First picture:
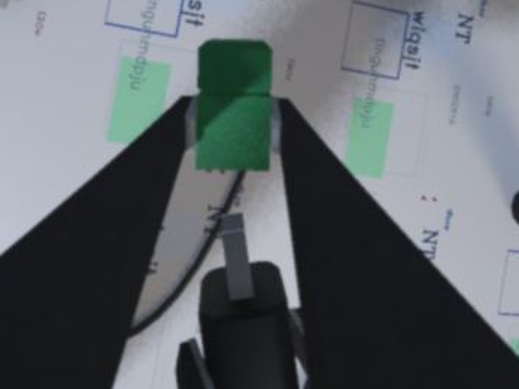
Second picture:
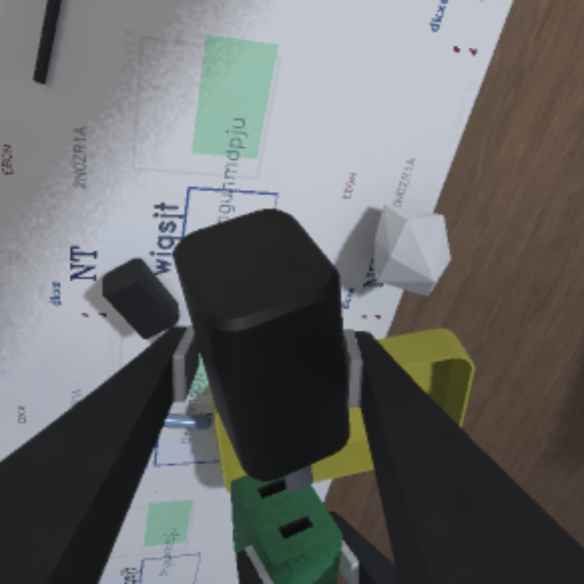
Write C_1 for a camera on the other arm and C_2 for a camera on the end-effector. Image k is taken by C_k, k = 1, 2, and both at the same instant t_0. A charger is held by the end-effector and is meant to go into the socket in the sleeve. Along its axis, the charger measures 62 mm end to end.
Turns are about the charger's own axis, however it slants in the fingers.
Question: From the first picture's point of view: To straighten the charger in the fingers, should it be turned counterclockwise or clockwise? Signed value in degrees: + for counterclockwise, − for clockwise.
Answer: 24

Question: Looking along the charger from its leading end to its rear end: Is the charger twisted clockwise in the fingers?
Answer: Yes

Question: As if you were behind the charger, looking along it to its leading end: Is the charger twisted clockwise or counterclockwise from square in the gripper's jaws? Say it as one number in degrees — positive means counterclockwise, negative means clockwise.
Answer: 24

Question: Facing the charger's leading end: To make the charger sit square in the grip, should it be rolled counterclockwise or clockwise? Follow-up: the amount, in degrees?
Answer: Counterclockwise, 24°
